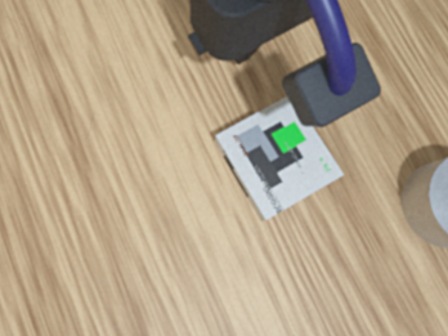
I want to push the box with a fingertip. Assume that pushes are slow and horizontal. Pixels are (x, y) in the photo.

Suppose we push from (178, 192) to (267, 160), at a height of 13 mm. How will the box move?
It slides along with almost no turn.
